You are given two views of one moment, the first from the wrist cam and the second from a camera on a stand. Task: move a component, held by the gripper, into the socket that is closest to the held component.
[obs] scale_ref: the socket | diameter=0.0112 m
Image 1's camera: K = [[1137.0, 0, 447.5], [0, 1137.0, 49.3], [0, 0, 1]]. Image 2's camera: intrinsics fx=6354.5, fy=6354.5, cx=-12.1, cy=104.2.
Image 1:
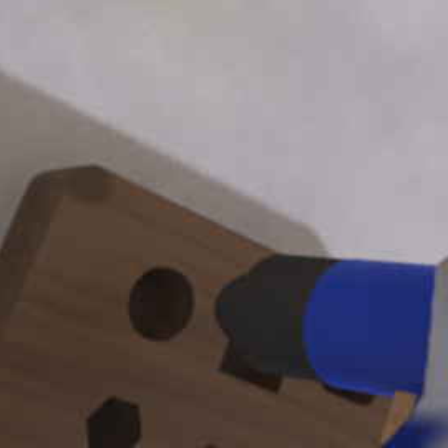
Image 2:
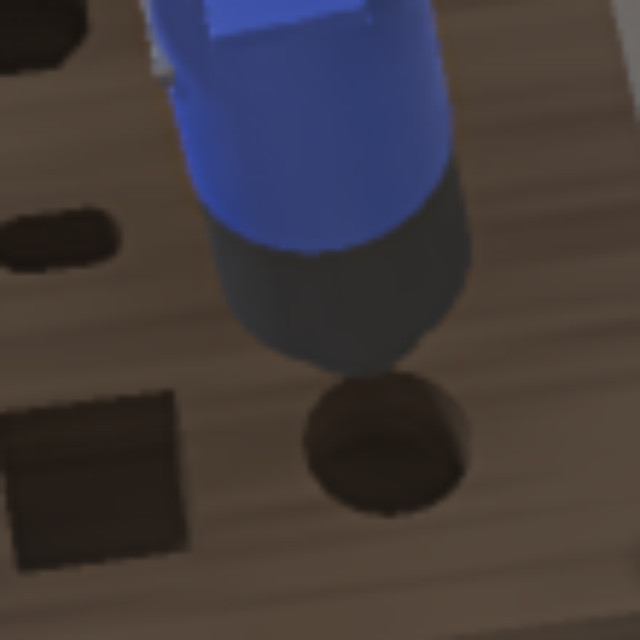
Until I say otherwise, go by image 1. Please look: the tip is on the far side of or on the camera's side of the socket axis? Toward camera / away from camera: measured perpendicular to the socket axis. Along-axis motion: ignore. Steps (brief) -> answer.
Image 1: tip at [234, 307], socket at [161, 303]
Image 2: tip at [360, 329], socket at [387, 442]
Let g be the gap along the axis, d the offset away from image 1's camera, and s the offset downward in image 1
s ≈ 0.1 mm
In image 1 it looks 10.1 mm out along the axis: 0.49 g + 0.87 d = 10.1
In image 2 it looks 7.1 mm out along the axis: 0.5 g - 0.43 d + 0.75 s = 7.1
Solving: g = 16.2 mm, d = 2.5 mm
So: far side
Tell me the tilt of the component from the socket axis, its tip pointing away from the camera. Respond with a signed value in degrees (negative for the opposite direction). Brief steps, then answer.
Tip at [234, 307]
30 mm back along its center line: [386, 327]
If it were straight, that would be at [366, 313]
The difference has a component of 22.1 px away from the camera
At about 6.13 px/mm, that's 22.1 / 6.13 = 3.6 mm
Its rear end leans asin(3.6 / 30) = 7° that way, so its tip points towards the camera
So: -7
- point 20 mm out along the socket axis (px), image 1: [233, 306]
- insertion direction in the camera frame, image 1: [-0.68, 0.14, 0.72]
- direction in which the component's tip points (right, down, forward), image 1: [-0.76, 0.06, 0.64]
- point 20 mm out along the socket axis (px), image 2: [396, 287]
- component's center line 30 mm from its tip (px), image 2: [306, 79]
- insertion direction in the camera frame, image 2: [0.03, 0.54, 0.84]
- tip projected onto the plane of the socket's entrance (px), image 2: [354, 455]
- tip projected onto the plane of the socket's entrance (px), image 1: [175, 304]
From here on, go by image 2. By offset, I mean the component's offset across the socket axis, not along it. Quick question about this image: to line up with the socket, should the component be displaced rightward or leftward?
It should be displaced rightward.
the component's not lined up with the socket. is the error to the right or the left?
to the left
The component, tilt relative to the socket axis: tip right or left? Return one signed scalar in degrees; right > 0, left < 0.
8
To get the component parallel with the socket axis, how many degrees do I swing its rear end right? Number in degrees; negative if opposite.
8
